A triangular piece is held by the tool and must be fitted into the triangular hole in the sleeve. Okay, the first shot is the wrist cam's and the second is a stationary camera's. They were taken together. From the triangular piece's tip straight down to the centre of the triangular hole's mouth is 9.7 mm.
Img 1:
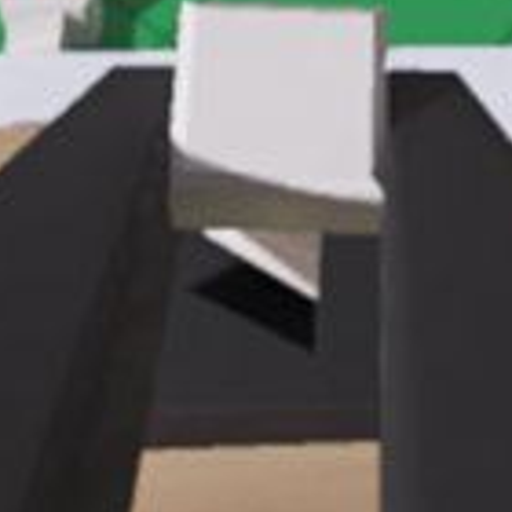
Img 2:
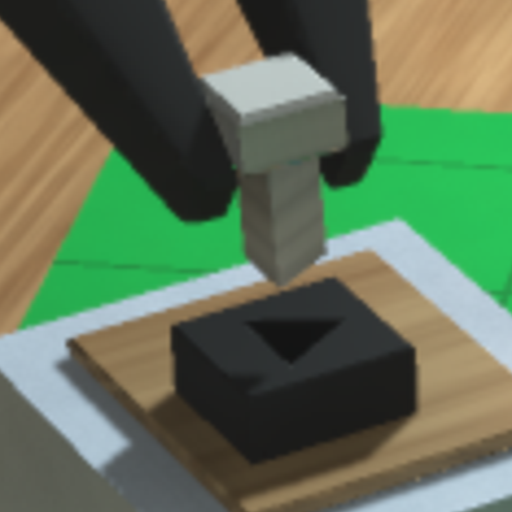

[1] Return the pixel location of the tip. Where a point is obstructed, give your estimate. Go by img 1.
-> (280, 237)

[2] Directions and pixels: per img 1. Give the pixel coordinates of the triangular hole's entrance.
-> (274, 285)

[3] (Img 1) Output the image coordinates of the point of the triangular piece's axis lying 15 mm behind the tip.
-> (281, 161)

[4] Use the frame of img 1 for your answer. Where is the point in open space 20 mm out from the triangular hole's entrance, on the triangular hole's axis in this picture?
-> (267, 184)

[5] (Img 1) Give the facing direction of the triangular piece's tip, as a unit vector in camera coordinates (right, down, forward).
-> [-0.11, 0.49, 0.87]

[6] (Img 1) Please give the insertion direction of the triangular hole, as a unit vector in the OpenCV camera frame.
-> [-0.09, 0.52, 0.85]

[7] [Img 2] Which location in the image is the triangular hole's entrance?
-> (292, 334)

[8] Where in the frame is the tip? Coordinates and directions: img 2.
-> (284, 270)

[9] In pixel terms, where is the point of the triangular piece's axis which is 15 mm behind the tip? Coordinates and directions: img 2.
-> (274, 166)

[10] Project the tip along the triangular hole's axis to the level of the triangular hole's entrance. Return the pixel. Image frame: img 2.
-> (287, 336)

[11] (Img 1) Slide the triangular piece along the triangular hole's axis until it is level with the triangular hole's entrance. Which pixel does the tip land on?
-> (283, 283)

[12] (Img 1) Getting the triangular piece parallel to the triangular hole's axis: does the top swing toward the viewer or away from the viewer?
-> Away

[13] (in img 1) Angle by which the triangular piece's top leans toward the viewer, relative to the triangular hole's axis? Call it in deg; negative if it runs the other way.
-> +2

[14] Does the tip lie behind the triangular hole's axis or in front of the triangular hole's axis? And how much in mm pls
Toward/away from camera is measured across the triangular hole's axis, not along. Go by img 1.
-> 0.0 mm

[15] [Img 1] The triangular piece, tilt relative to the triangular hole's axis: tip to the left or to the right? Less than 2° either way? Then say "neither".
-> neither

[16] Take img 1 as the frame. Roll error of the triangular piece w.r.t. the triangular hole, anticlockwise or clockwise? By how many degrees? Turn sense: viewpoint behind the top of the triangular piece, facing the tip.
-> 3° clockwise
